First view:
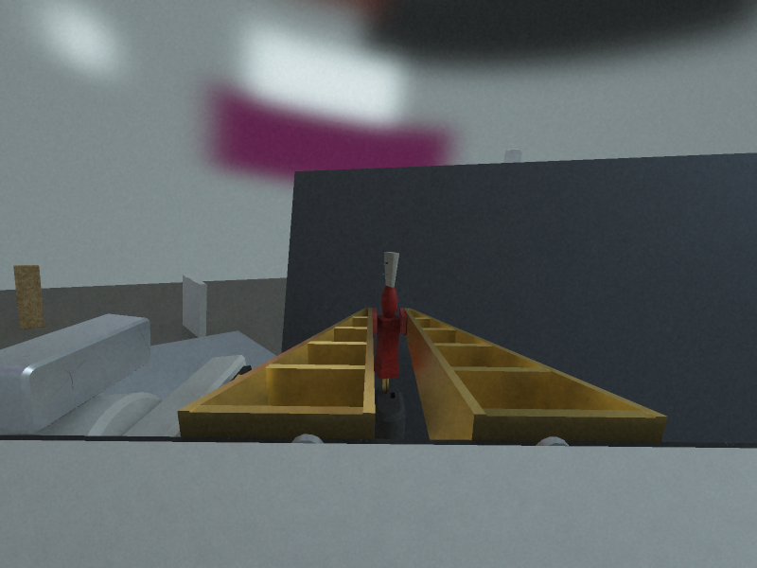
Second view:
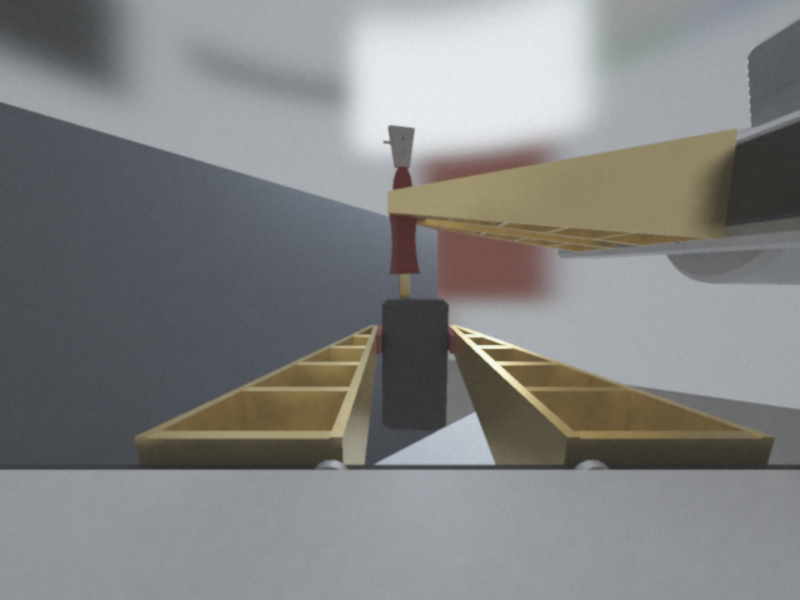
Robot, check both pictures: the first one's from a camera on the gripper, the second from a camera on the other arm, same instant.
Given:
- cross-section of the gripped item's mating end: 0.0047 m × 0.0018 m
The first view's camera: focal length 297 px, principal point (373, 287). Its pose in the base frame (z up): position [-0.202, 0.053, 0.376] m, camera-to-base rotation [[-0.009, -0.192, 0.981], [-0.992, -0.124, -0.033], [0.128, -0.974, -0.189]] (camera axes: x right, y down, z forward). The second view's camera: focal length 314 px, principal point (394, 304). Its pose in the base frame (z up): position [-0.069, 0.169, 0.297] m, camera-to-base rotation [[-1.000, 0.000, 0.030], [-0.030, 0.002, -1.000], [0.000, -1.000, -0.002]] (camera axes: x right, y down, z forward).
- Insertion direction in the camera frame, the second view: [0.00, 0.99, 0.11]
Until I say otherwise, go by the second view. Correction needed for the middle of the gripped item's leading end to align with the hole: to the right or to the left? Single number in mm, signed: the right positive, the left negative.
1.5
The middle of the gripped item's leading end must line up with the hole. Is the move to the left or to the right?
Right
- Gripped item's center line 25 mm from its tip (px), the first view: (387, 343)
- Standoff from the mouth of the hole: 0.5 mm
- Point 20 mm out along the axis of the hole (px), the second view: (408, 251)
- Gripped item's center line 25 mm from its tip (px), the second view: (403, 237)
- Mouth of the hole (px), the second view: (408, 298)
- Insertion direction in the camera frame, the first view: [-0.02, 0.98, 0.20]
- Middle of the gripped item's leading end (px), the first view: (385, 392)
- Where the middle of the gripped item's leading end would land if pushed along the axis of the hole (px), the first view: (385, 393)
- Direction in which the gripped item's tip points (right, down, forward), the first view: [-0.03, 0.98, 0.17]
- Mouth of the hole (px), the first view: (392, 395)
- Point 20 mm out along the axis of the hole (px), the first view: (394, 356)
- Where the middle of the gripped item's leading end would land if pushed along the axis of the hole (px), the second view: (404, 299)
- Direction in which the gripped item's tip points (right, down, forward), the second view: [0.02, 1.00, 0.09]
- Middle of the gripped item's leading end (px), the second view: (404, 298)
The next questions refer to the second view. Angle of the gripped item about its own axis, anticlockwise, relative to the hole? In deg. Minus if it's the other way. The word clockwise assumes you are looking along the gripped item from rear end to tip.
18
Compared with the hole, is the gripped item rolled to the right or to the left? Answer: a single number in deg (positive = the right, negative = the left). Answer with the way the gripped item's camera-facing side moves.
18
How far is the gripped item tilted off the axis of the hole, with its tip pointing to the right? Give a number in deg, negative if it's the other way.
1
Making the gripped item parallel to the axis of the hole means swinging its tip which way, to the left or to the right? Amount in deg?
1 degree left
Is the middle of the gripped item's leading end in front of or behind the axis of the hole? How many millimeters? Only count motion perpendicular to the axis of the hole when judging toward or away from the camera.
3.5 mm in front
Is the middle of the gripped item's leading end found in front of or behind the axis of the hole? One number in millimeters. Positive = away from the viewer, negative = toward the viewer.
-3.5
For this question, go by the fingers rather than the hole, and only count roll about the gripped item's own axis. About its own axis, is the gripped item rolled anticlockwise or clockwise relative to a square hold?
Anticlockwise
